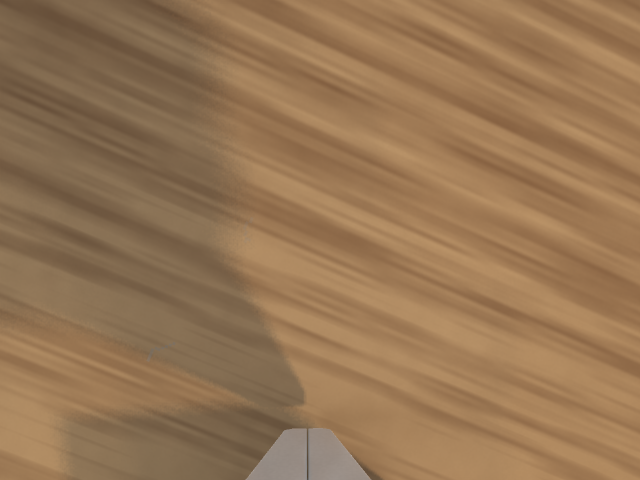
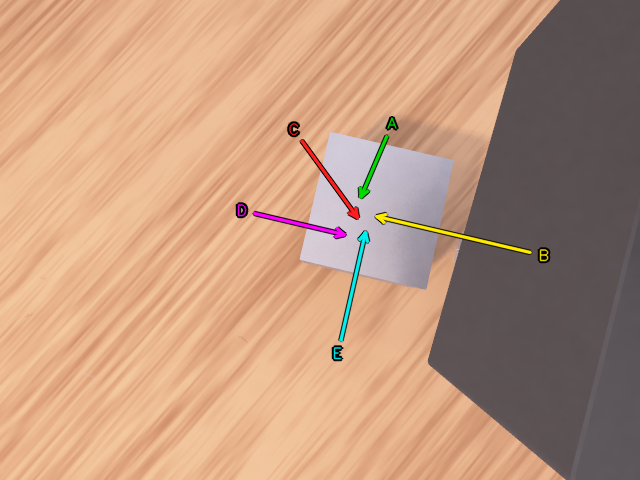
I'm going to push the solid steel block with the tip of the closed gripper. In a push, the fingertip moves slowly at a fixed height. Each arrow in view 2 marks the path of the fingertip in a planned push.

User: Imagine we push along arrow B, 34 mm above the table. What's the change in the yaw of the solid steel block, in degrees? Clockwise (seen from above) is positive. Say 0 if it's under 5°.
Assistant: 0
